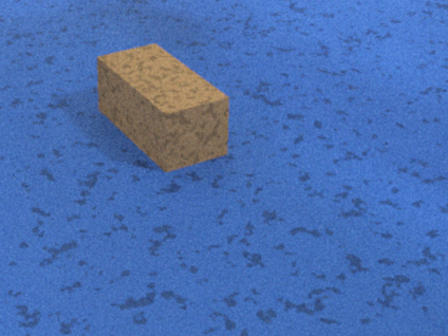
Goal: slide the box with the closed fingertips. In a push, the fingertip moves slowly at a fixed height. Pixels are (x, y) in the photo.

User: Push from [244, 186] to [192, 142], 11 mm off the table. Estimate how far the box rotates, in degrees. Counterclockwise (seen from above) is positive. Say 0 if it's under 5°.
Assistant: 0
